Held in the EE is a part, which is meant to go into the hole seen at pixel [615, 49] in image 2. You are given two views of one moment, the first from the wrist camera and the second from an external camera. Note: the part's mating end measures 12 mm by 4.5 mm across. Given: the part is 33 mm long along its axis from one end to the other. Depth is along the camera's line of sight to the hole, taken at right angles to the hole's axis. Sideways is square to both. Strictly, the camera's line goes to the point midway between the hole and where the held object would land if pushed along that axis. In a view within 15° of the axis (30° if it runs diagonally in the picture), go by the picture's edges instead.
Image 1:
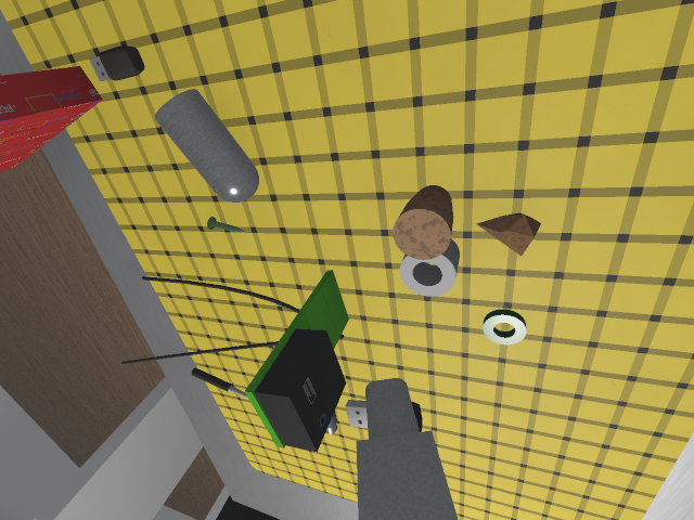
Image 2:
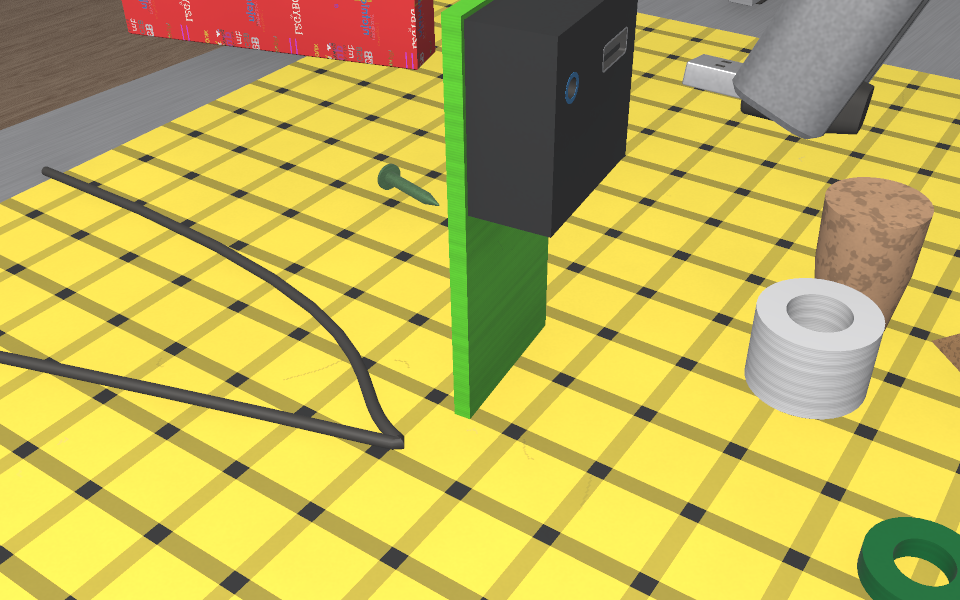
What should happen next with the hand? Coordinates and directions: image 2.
Swing the part's tail end 3° up in the image and 2° toward the camera, pivoting on its tip. Turn it 13° counterclockwise, as seen from its tail end. Move the part 1 mm up in the image and 9 mm away from the camera. Then push it straight in.
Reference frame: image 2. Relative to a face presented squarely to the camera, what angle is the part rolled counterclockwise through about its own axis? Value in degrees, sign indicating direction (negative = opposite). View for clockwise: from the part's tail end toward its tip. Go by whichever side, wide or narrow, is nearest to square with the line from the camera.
11
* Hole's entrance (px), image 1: (309, 390)
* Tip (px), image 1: (349, 413)
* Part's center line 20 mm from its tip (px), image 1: (390, 416)
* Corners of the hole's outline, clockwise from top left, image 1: (307, 377), (315, 395), (311, 403), (303, 386)
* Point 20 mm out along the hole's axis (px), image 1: (346, 395)
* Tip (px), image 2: (692, 68)
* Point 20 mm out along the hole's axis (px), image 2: (706, 66)
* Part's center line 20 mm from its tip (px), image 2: (793, 92)
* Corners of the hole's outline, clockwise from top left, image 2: (604, 47), (627, 27), (625, 50), (602, 71)
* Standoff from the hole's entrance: 20 mm
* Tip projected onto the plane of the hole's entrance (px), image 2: (599, 51)
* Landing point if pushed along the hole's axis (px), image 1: (313, 407)
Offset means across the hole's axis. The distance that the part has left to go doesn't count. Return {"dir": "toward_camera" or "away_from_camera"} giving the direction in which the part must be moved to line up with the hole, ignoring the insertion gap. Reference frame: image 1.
{"dir": "toward_camera"}
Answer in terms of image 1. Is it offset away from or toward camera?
Away
